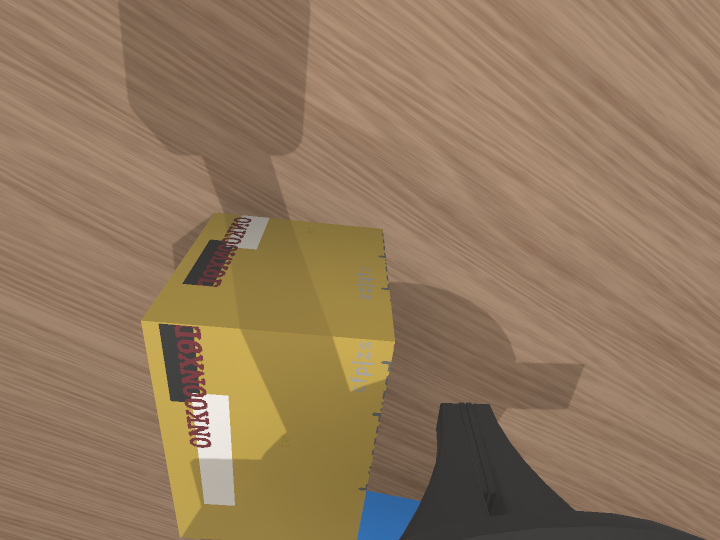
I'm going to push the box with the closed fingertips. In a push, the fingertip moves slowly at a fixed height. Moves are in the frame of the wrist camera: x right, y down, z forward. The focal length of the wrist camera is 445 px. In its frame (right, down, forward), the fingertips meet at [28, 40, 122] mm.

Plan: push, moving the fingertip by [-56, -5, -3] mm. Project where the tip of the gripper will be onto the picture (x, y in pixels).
[255, 399]

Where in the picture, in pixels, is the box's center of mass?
[284, 378]

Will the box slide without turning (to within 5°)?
Yes.
